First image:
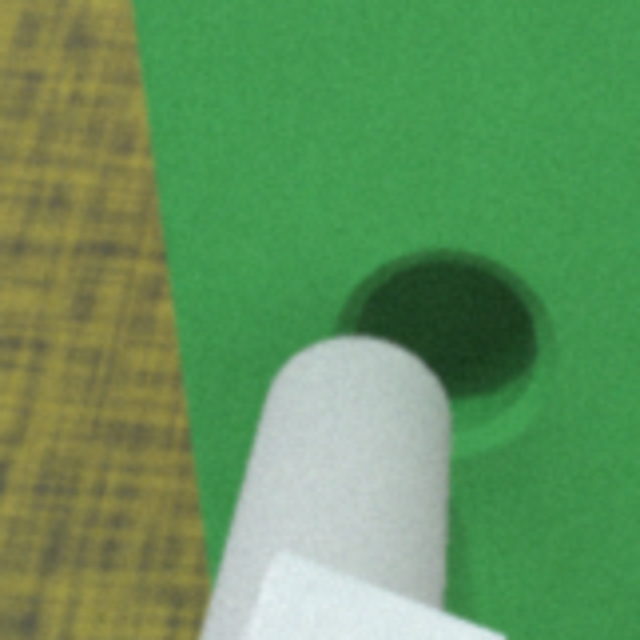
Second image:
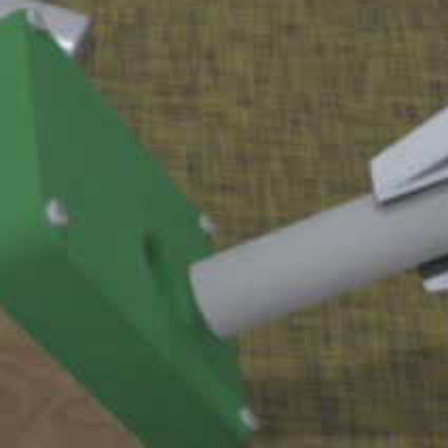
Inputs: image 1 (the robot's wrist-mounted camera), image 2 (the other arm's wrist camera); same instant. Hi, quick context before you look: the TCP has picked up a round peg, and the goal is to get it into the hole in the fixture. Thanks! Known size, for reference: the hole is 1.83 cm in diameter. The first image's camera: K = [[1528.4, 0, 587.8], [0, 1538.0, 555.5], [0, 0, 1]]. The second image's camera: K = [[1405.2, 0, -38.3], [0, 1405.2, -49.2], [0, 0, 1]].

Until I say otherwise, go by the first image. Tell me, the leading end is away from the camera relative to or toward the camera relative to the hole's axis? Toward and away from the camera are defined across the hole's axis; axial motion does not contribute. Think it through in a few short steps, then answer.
The first image: leading end at [358, 423], hole at [445, 357]
The second image: leading end at [208, 300], hole at [166, 276]
Let g be the gap along the axis, d the offset away from the first image's camera, and s the offset to the right in the first image
s ≈ -7.7 mm
In the first image it looks 6.6 mm out along the axis: 0.41 g + 0.91 d + 0.06 s = 6.6
In the second image it looks 6.6 mm out along the axis: 0.96 g + 0.2 d + 0.21 s = 6.6
Solving: g = 7.7 mm, d = 4.3 mm
Final answer: away
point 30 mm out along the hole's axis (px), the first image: [439, 510]
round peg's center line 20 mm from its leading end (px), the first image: [341, 533]
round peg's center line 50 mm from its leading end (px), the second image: [415, 220]
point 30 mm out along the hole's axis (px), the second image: [284, 228]
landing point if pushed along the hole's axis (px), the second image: [178, 312]
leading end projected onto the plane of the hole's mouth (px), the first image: [363, 388]
